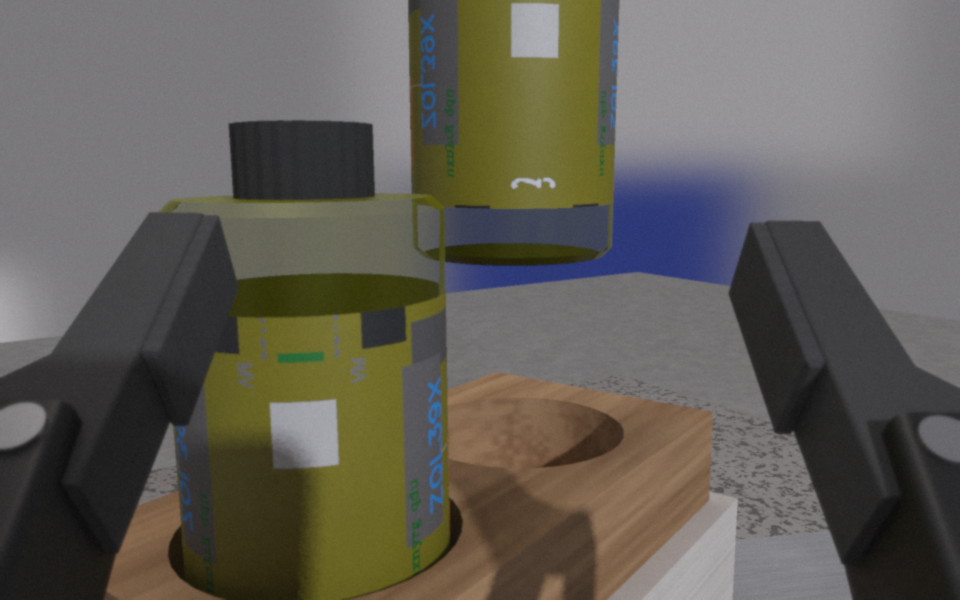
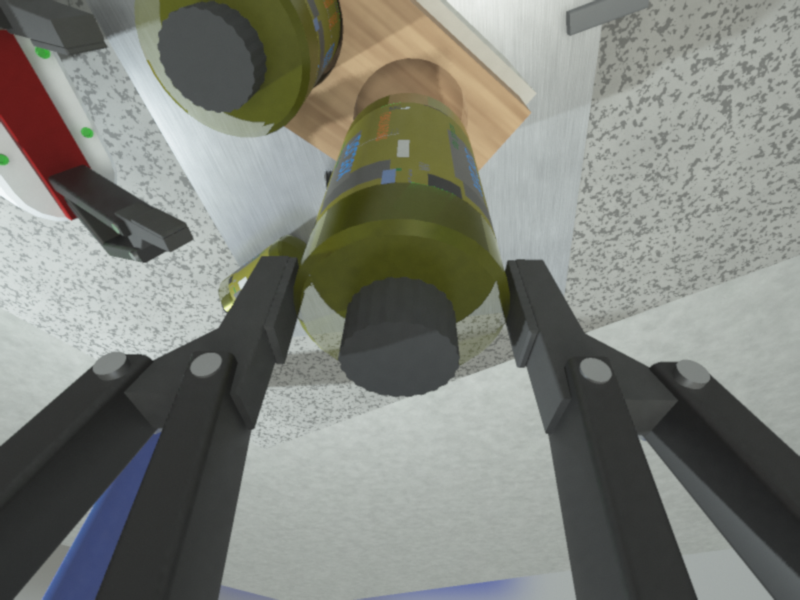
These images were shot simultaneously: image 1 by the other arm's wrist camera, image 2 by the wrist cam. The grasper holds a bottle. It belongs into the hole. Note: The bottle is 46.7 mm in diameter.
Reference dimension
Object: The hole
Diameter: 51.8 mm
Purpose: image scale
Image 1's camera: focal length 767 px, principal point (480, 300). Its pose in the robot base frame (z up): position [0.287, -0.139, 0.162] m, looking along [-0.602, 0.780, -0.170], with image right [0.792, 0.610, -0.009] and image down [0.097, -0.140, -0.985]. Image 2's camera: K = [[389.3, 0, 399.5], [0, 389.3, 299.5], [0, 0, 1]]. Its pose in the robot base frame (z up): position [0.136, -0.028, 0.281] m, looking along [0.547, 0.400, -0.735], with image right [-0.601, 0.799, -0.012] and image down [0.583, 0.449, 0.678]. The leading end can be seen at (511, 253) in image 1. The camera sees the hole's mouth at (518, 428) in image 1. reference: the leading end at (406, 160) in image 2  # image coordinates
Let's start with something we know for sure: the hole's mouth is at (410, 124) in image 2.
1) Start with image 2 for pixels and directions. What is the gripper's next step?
It's lined up and straight, so guide it straight in.
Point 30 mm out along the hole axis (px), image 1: (518, 309)
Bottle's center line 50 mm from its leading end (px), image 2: (403, 238)
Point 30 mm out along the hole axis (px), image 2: (411, 150)
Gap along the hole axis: 43.9 mm
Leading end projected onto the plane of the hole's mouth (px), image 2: (406, 120)
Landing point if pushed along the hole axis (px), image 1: (512, 430)
